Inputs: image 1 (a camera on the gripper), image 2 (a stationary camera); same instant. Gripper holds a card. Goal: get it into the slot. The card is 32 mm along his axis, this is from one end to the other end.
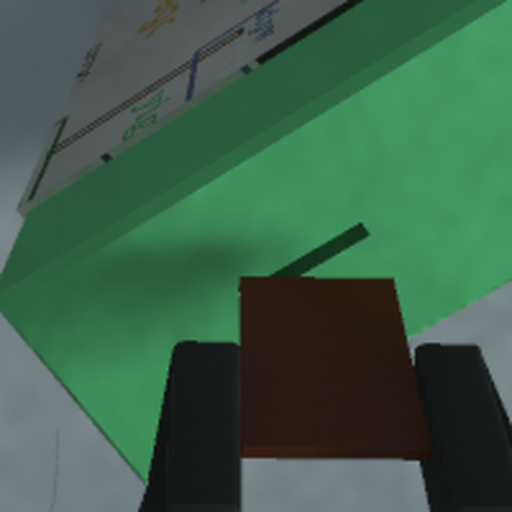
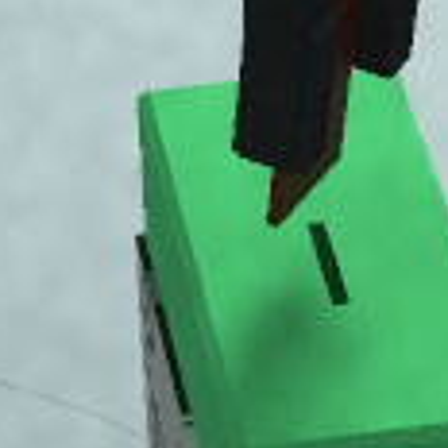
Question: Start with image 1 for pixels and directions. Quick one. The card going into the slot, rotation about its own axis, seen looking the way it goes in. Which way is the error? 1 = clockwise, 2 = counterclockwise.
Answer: 1
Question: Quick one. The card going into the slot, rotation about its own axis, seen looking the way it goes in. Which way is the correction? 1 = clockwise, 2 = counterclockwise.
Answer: 2
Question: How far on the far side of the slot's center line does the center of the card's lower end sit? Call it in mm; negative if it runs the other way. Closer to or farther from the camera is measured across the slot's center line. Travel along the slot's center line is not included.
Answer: -5
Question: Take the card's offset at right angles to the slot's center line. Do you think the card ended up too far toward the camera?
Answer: Yes
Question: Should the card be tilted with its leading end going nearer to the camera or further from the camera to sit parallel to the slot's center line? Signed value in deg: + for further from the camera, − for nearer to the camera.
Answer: 7.3
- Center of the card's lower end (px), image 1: (315, 281)
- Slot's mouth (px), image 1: (303, 264)
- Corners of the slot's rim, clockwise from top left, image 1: (237, 294), (361, 221), (370, 235), (247, 306)
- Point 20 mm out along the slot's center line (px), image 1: (309, 339)
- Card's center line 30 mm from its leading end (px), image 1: (334, 441)
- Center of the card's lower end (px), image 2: (303, 191)
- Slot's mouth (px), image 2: (328, 262)
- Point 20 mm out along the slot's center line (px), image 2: (325, 159)
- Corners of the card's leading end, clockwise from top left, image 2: (329, 154), (340, 158), (277, 228), (266, 224)
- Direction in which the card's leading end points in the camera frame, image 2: [-0.09, 0.79, 0.61]
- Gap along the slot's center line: 12 mm
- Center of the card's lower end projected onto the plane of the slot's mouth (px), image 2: (305, 252)
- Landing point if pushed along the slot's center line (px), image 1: (312, 240)
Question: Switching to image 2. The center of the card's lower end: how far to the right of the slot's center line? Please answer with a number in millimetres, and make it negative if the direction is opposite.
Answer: -4
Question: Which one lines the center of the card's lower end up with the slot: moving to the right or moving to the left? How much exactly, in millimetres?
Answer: Right, 4 mm
